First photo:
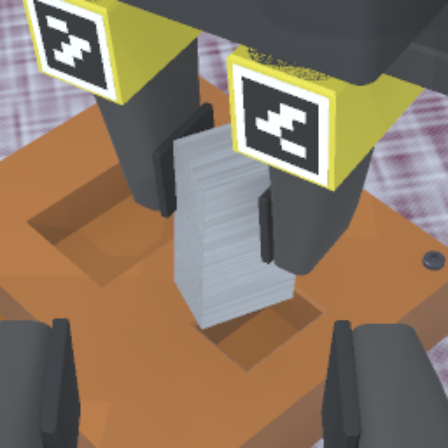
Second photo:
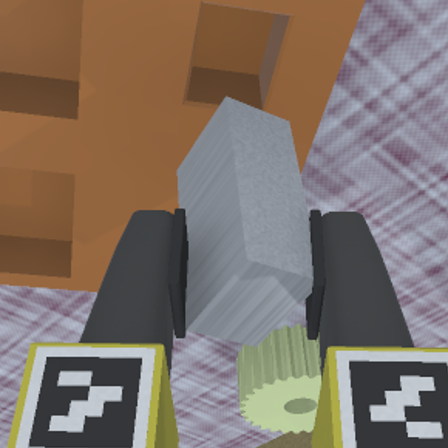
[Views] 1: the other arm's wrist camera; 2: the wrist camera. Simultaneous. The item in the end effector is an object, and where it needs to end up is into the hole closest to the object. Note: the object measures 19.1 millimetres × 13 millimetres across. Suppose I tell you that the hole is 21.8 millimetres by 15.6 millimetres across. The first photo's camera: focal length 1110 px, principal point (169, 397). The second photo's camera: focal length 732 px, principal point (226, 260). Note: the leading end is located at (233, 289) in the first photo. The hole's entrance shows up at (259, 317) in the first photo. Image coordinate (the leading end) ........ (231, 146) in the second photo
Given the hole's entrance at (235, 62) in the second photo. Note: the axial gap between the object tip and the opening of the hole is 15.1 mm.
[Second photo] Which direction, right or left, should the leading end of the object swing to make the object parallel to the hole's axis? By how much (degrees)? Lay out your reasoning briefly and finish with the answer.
Leading end at (231, 146)
30 mm back along its center line: (248, 274)
If it were straight, that would be at (240, 275)
The difference has a component of 7.6 px right
At about 6.35 px/mm, that's 7.6 / 6.35 = 1.2 mm
Its back end leans asin(1.2 / 30) = 2° that way, so its leading end points left
Answer: Right, 2°
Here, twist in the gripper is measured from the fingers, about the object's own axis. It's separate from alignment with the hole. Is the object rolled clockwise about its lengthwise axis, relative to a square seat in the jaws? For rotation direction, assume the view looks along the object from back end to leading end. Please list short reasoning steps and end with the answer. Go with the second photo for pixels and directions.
Across its leading end, its midline runs from (200, 134) to (261, 157)
Square in the fingers, that would run from (196, 148) to (266, 143)
So it's rolled about 30° clockwise
Answer: Yes
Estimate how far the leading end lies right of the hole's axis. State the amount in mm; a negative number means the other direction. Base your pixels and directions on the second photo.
-1.9
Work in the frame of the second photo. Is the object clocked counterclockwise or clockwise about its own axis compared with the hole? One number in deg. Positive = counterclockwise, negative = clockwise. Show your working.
Across its leading end, its midline runs from (200, 134) to (261, 157)
Matched to the hole, that would run from (196, 143) to (265, 149)
So it's rolled about 18° clockwise
Answer: -18
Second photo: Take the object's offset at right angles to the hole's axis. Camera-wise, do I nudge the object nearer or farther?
nearer
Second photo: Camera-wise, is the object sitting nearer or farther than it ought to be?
farther
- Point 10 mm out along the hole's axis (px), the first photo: (260, 285)
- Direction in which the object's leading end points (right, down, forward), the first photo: [0.01, 0.56, 0.83]
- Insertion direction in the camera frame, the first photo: [0.04, 0.57, 0.82]
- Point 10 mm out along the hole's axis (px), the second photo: (238, 96)
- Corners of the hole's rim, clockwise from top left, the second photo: (204, 5), (290, 17), (262, 112), (186, 102)
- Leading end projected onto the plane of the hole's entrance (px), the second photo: (228, 94)
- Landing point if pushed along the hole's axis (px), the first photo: (232, 337)
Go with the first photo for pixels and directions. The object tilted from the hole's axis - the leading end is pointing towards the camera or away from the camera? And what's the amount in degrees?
Away, 1°
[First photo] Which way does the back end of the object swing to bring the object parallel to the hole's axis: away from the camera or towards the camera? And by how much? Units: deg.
Away, 1°
